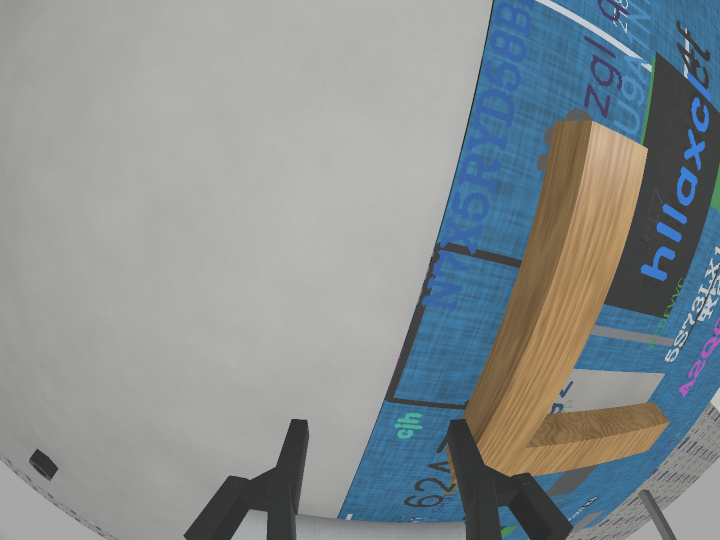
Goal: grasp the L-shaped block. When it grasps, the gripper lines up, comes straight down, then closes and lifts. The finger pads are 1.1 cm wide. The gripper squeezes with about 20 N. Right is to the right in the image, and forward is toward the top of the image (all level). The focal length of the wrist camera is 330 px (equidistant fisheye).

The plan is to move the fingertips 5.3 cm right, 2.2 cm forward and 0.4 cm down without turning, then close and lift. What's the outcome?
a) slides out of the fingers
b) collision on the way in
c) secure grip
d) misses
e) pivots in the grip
c

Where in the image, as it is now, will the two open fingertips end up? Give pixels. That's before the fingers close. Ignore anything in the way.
(444, 384) and (567, 373)

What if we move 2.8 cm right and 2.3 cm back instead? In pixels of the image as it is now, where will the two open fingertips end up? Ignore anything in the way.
(374, 461) and (494, 453)

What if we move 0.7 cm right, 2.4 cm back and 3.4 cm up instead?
(324, 526) and (469, 520)

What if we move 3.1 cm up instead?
(298, 491) and (463, 489)

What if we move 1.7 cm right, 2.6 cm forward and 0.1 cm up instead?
(347, 384) and (500, 380)

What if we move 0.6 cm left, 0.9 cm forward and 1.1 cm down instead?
(295, 394) and (433, 396)

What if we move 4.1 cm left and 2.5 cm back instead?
(230, 453) and (350, 464)
